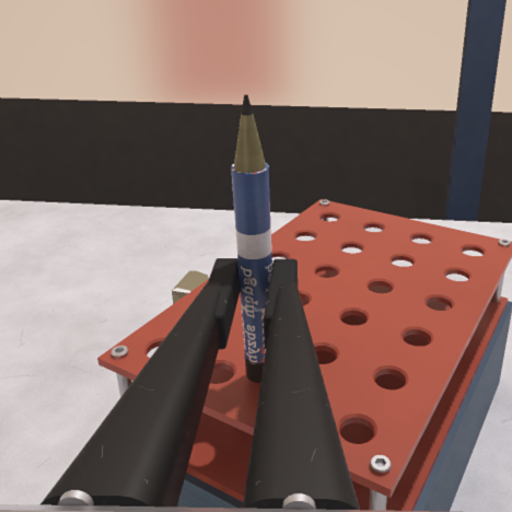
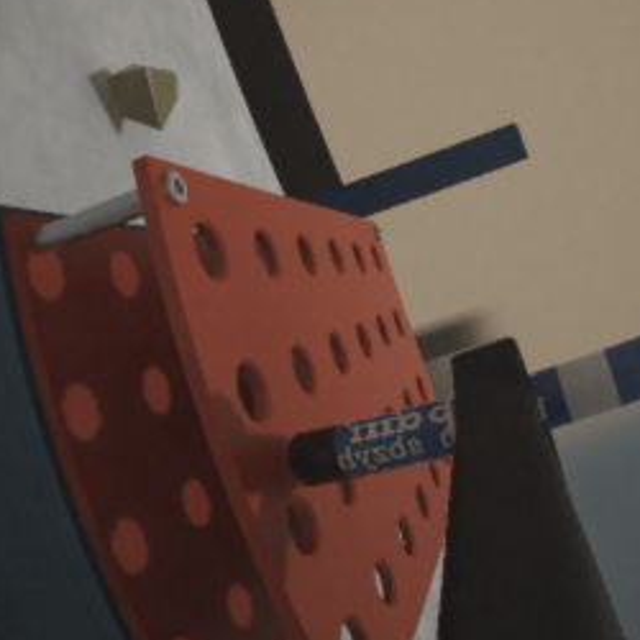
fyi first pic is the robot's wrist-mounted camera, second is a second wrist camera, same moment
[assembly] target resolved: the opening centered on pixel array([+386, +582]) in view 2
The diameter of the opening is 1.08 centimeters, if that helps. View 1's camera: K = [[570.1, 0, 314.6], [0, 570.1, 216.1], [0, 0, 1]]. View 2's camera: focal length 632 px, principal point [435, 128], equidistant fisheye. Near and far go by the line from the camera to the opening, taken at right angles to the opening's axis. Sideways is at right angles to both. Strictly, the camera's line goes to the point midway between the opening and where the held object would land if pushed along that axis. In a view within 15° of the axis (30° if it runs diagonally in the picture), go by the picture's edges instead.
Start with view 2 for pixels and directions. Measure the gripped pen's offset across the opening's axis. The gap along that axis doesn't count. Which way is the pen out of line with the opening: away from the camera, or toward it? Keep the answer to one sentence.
It is out of line toward the camera.
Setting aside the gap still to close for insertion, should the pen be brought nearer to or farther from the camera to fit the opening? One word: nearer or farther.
farther
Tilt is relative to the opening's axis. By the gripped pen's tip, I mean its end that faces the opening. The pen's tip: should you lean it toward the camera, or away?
toward
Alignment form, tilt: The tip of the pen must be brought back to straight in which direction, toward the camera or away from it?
The tip must be brought back 2.0° toward the camera.
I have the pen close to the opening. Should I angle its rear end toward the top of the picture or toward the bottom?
Top
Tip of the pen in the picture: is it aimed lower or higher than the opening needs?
higher
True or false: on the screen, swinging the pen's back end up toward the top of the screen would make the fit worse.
False
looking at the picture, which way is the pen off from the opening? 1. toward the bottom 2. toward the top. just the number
2
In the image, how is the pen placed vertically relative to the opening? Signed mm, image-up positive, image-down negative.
+28.5 mm
